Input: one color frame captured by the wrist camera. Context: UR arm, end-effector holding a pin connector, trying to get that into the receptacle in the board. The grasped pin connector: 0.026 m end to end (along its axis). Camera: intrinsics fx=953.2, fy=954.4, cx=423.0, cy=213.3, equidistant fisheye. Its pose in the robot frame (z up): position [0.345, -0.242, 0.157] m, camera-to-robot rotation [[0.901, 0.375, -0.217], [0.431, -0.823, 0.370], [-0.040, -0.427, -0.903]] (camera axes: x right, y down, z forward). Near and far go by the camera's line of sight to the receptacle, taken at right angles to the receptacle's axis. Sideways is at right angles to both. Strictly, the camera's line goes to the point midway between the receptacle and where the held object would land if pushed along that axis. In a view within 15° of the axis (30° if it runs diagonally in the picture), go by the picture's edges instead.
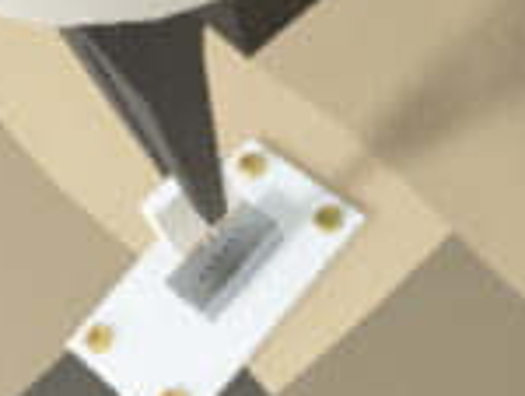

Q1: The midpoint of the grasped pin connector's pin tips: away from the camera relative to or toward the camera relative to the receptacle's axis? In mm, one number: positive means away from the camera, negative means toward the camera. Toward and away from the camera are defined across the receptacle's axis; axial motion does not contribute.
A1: -1
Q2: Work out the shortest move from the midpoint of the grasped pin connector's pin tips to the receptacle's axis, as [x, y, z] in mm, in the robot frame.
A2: [-0.4, 0.7, 0.0]
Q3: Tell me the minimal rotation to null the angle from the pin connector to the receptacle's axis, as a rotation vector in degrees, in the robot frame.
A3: [0, -3, 0]
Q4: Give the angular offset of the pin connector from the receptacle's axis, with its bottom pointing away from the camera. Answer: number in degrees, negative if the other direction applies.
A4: 2
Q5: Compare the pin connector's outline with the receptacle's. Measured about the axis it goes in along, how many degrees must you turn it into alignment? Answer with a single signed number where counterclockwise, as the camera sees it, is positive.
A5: +6 degrees
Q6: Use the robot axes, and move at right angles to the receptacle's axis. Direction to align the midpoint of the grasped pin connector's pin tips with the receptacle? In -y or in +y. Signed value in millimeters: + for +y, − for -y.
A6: 1
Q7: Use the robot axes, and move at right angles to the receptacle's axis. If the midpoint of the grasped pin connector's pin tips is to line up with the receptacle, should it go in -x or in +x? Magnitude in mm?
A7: 0 mm
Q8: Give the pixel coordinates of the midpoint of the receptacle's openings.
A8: [221, 253]
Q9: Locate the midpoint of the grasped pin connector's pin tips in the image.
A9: [210, 237]
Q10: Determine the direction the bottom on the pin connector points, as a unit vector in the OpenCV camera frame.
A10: [0.00, 0.41, 0.91]
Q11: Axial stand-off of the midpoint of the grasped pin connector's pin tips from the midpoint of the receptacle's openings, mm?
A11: 10 mm
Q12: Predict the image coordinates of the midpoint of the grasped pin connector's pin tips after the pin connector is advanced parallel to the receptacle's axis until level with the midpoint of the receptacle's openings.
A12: [221, 256]
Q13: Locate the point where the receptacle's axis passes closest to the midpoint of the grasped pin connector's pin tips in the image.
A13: [210, 234]
